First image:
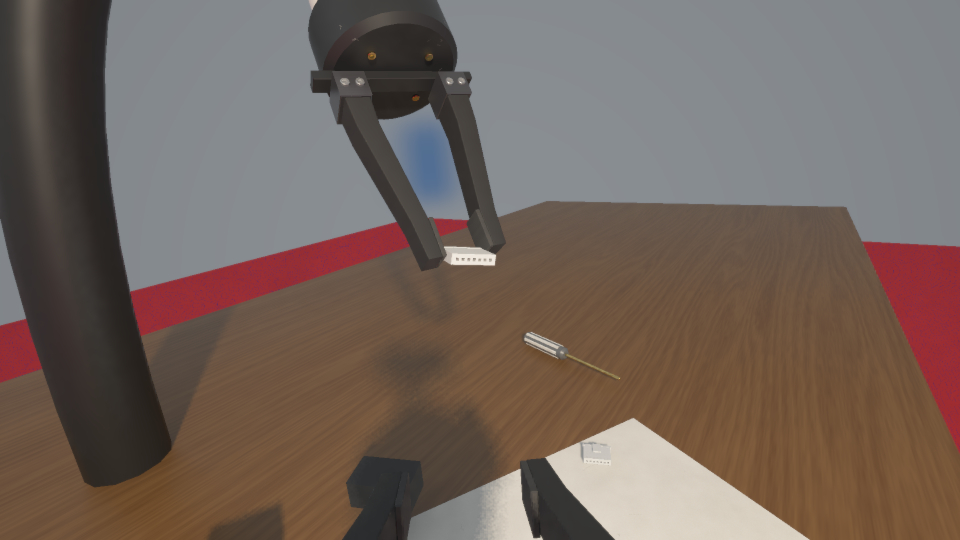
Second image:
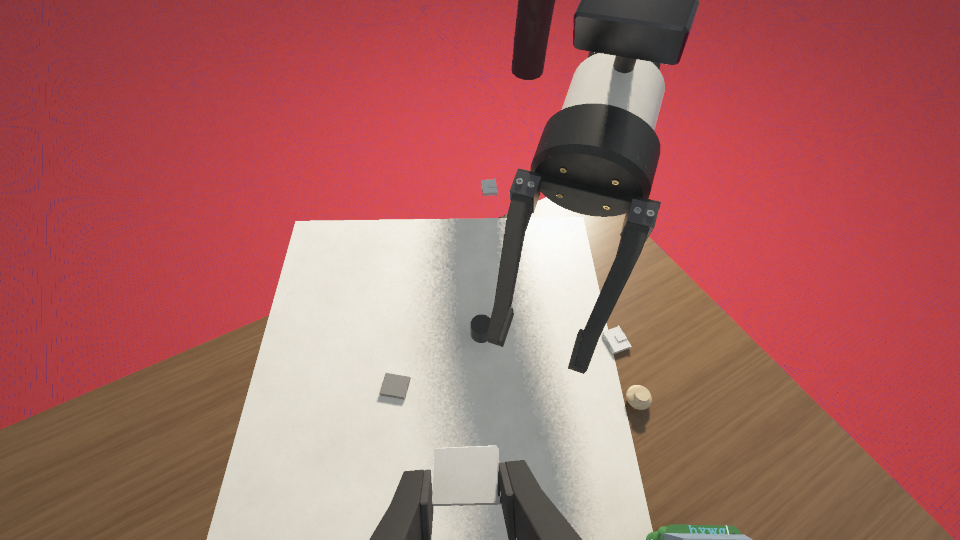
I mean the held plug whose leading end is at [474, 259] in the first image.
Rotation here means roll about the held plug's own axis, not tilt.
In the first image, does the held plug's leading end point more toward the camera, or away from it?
Toward
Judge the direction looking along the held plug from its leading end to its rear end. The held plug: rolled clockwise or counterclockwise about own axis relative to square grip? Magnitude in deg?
12 degrees clockwise
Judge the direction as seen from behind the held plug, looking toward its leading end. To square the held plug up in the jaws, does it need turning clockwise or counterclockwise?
Clockwise
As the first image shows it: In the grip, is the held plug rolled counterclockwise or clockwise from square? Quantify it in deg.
12 degrees clockwise
